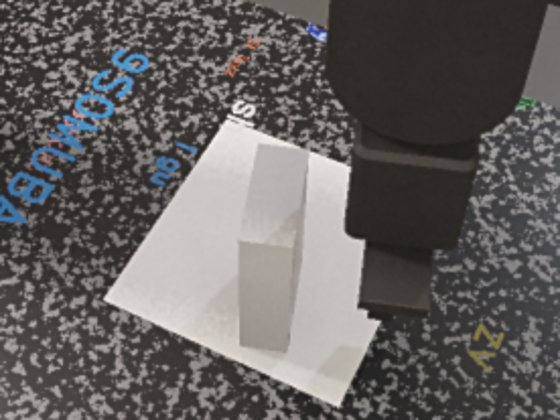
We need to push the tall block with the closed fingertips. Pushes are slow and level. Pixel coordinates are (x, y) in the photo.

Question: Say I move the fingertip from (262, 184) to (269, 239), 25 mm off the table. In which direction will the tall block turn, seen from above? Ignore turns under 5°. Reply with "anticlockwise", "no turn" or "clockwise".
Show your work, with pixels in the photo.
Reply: In the photo, it goes mostly down.
The center of mass is at (273, 251). Projected to the push's height, it's at (272, 270).
The push's line passes through the center of mass.
Pushing down, through the center of mass, slides it with almost no turn.
Answer: no turn
